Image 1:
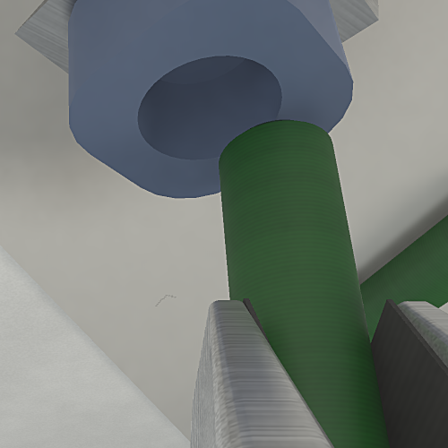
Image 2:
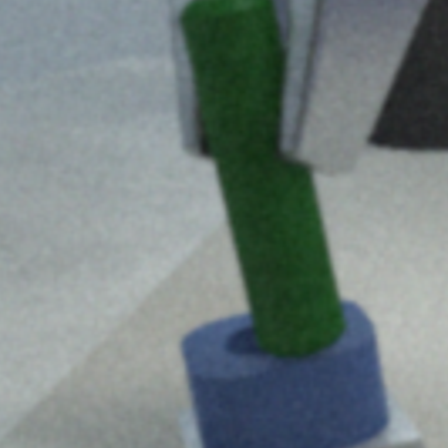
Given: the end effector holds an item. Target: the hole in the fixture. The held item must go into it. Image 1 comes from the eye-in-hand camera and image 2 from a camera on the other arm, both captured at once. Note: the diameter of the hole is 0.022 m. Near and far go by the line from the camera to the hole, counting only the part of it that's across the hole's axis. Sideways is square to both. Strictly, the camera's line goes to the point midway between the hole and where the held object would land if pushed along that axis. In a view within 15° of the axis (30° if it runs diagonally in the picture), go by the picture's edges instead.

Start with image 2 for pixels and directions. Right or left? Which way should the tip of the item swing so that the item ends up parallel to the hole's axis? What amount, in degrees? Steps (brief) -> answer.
Tip at x=304, y=344
50 mm back along its center line: x=247, y=99
If it were straight, that would be at x=261, y=97
The difference has a component of 13.5 px left
At about 5.42 px/mm, that's 13.5 / 5.42 = 2.5 mm
Its tail end leans asin(2.5 / 50) = 3° that way, so its tip points right
Answer: 3° left
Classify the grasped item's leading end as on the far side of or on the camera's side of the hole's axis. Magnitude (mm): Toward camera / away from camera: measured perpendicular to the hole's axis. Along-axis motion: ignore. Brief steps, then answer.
Image 2: tip at x=304, y=344, hole at x=278, y=335
Image 1: tip at x=273, y=148, hole at x=208, y=112
Let g be the gap along the axis, d the offset away from image 2's camera, and s the offset to the right in image 2
s ≈ 4.7 mm
In image 2 it looks -2.7 mm out along the axis: 0.94 g + 0.33 d = -2.7
In image 1 it looks 7.8 mm out along the axis: 0.73 g - 0.63 d - 0.27 s = 7.8
Solving: g = 1.6 mm, d = -12.6 mm
Answer: 12.6 mm to the camera's side
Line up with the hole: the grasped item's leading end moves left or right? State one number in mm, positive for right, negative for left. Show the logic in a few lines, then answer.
Tip at x=304, y=344, hole at x=278, y=335
Gap along the axis ≈ 1.6 mm
Pushed straight in, it lands at x=305, y=351
Its miss has a component of 24.0 px right
Scale that way ≈ 5.05 px/mm
Offset = 24.0 / 5.05 = 4.8 mm
Answer: -4.8
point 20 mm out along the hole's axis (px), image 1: x=223, y=218
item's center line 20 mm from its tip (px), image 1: x=287, y=253
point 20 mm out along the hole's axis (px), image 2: x=261, y=243
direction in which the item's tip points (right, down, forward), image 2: [0.17, 0.94, 0.28]
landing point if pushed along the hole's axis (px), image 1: x=271, y=141
